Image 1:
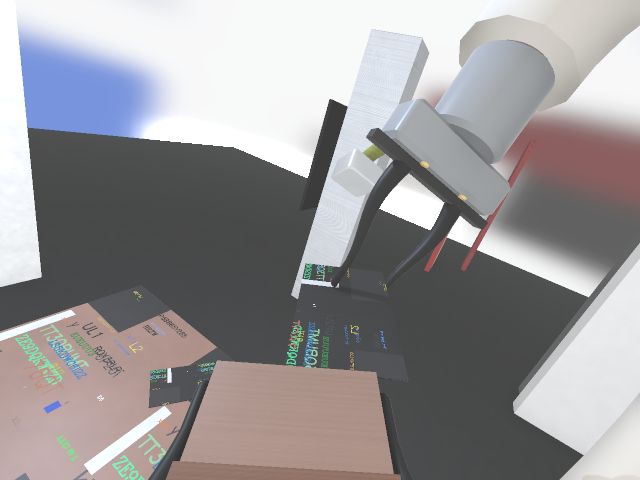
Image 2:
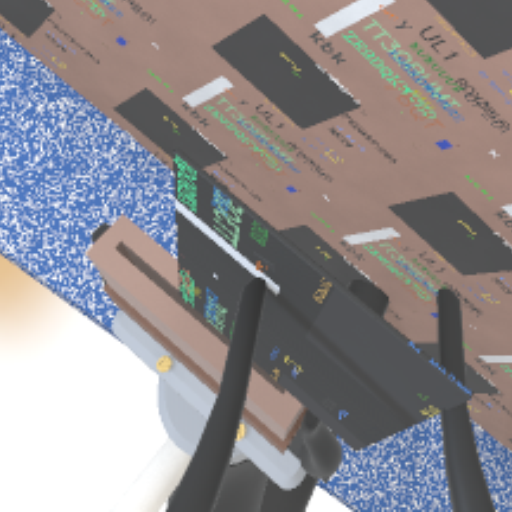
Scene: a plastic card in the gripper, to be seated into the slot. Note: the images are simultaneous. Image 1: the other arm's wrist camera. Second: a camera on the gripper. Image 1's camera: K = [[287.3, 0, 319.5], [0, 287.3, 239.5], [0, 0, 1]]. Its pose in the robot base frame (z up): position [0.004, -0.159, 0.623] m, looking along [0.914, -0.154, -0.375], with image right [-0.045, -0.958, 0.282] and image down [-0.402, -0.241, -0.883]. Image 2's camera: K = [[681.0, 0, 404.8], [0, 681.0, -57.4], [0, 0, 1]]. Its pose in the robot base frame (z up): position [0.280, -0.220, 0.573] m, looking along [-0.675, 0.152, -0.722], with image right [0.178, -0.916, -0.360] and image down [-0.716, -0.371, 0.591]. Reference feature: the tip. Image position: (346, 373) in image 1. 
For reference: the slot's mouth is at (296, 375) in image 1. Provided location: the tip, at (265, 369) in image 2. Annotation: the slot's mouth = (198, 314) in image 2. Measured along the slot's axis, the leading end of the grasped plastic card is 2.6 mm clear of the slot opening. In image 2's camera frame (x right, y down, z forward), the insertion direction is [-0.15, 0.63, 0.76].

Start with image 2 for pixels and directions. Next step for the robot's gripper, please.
Tilt the plastic card's tail end 5 deg left, pivoting on its tip. Move the plastic card 18 mm left and 11 mm toward the top of the picture. Then slide it straight in.
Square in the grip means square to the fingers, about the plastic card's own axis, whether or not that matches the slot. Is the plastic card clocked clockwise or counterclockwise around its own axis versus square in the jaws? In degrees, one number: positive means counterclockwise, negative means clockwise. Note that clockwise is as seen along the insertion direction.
-32
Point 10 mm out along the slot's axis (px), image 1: (298, 355)
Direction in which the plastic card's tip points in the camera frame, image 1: [-0.06, 0.44, -0.89]
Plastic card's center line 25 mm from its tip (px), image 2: (275, 348)
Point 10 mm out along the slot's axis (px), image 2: (195, 305)
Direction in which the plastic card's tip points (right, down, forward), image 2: [-0.23, 0.63, 0.74]
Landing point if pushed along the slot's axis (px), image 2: (265, 370)
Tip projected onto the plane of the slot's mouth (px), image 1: (346, 379)
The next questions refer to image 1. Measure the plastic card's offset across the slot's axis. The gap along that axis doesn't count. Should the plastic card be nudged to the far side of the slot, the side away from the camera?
No
